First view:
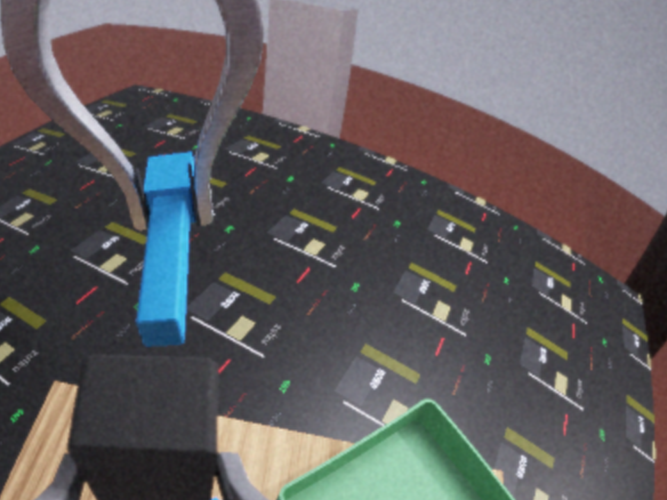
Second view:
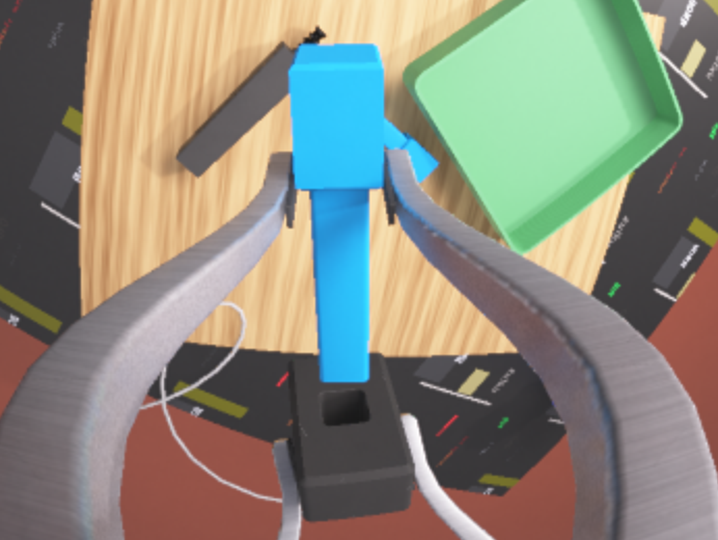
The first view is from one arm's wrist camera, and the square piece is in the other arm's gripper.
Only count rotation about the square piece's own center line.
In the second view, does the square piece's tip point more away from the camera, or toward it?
away
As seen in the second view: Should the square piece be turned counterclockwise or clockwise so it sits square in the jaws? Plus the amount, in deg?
counterclockwise, 1°
